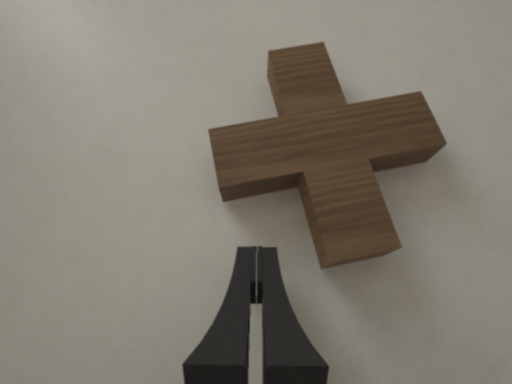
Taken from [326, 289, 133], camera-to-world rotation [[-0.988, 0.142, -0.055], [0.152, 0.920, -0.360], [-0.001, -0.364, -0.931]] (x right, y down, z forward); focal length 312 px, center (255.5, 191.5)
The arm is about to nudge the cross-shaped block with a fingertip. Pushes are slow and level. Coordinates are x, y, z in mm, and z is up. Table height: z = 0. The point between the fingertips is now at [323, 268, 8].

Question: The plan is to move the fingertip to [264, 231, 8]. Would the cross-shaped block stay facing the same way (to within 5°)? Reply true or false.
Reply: false

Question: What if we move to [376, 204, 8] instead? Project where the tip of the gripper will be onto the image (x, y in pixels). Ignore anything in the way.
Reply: [121, 135]

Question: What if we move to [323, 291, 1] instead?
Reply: [265, 316]

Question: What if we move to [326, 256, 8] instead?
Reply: [244, 228]

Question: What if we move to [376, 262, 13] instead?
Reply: [115, 259]
